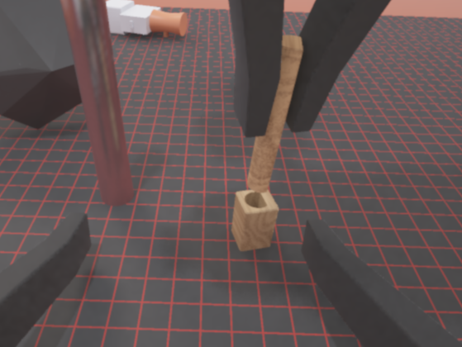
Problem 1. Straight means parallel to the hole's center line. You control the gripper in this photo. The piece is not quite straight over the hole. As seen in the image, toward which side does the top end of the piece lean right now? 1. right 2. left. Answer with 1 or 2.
1
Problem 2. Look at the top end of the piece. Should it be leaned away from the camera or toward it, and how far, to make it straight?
Away from the camera, 3.3 degrees
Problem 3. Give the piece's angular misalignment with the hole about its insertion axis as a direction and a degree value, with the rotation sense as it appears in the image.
clockwise 21.0 deg
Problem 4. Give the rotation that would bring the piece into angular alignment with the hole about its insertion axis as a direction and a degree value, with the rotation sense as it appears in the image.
anticlockwise 21.0 deg
